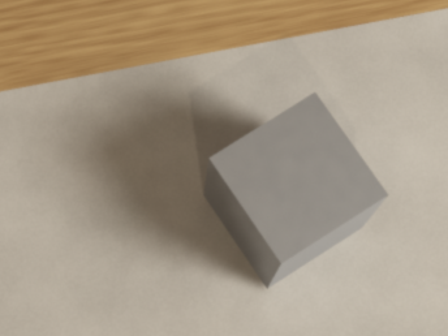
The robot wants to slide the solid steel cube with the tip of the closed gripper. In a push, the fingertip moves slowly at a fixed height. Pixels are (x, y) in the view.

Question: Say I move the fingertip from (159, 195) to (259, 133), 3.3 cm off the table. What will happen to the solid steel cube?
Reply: It slides, and turns clockwise by about 40° (seen from above).
